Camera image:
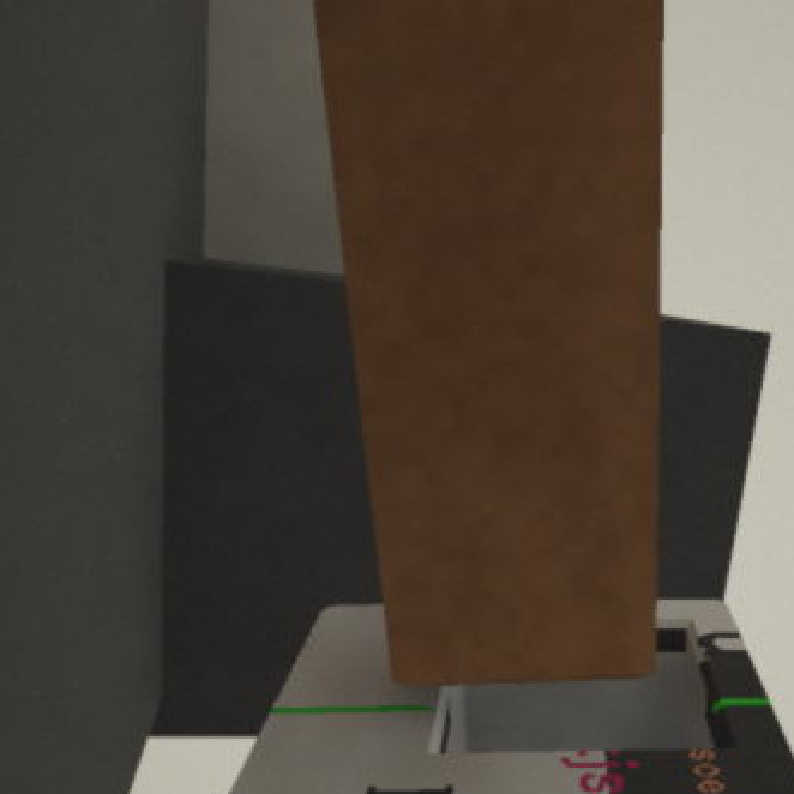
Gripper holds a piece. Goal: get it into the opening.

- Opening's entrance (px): (577, 677)
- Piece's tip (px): (526, 629)
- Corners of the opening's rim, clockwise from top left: (460, 625), (686, 621), (726, 743), (438, 748)
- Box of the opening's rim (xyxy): [438, 621, 726, 748]
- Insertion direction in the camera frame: [0.01, 0.93, 0.38]
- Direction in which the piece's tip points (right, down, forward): [0.03, 0.91, 0.41]

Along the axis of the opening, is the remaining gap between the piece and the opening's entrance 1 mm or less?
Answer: No
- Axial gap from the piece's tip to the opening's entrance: 3.1 mm
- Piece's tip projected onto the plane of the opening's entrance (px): (526, 661)
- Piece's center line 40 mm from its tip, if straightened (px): (513, 144)
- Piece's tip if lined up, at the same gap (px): (577, 645)

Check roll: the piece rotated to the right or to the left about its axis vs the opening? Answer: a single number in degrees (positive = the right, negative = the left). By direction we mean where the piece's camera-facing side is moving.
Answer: 0

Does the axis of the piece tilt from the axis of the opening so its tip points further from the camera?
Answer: Yes

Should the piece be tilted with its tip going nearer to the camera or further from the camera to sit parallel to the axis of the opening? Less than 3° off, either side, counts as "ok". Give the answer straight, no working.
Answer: ok

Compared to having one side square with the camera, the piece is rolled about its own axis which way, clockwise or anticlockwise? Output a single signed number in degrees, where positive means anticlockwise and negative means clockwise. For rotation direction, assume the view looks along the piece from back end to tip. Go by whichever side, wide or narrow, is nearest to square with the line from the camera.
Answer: -2

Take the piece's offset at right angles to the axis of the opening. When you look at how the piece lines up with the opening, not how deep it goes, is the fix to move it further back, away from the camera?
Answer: No

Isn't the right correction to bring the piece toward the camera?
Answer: Yes
